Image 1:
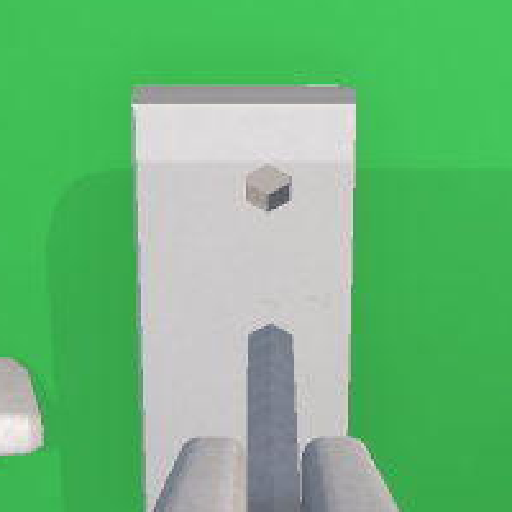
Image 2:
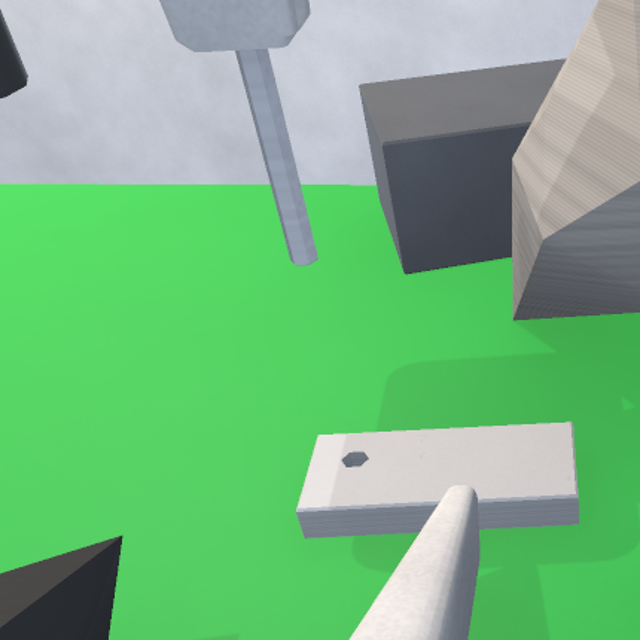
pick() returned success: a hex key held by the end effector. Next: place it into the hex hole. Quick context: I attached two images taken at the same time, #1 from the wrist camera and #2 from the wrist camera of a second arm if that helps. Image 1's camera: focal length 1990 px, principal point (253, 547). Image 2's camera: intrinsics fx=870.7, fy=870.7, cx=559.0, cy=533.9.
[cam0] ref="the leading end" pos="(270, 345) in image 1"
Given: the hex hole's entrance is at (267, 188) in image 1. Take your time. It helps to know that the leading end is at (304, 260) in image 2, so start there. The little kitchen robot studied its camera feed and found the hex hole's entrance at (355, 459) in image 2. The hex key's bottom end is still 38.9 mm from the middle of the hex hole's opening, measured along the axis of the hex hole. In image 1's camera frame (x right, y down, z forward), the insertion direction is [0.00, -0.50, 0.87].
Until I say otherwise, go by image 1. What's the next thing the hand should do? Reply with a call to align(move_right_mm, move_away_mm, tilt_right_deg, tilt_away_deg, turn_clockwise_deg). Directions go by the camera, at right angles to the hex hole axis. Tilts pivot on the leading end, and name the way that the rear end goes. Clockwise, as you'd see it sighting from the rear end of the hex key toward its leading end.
align(0.0, 0.0, 0, 0, 0)
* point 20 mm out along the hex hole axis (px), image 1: (269, 261)
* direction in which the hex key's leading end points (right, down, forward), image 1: [0.00, -0.50, 0.87]
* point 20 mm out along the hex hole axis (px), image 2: (331, 366)
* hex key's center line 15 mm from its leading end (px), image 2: (279, 161)
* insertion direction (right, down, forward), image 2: [0.04, 0.73, 0.68]
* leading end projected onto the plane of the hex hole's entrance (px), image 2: (355, 459)
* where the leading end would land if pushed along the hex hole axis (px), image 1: (267, 188)
